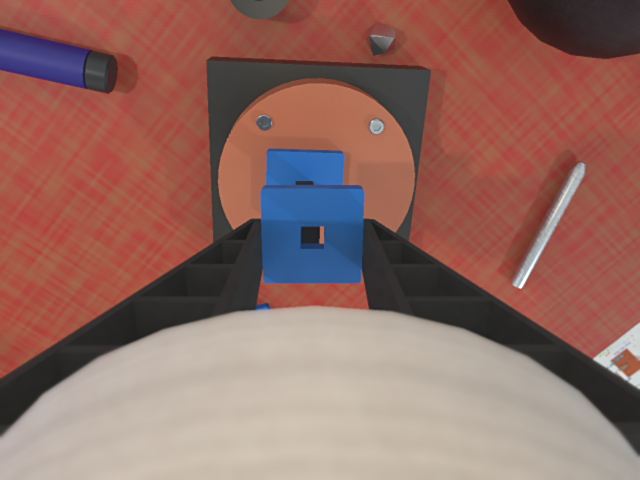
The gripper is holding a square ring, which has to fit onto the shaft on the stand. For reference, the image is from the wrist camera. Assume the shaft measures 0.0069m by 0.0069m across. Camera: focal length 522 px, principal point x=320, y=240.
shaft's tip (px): x=309, y=238
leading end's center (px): x=312, y=232
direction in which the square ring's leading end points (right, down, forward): [-0.01, -0.35, 0.94]
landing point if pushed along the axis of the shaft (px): x=311, y=228

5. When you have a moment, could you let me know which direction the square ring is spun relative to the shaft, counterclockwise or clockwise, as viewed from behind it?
Counterclockwise

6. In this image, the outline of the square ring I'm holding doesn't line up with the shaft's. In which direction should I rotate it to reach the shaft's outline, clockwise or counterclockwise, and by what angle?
Clockwise, 2°.

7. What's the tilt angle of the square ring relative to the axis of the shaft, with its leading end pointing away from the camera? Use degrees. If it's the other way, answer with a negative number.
4

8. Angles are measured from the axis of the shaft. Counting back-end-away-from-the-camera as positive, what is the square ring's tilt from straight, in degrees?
-4 degrees

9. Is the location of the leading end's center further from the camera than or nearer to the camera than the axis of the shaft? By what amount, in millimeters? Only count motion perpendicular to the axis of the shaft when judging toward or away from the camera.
nearer, 3.4 mm

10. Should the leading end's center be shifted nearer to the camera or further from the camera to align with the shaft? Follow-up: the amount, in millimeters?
further, 3.4 mm

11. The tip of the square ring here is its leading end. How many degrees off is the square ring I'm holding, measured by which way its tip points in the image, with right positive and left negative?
2°

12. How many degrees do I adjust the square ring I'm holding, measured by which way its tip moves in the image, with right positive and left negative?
-2°
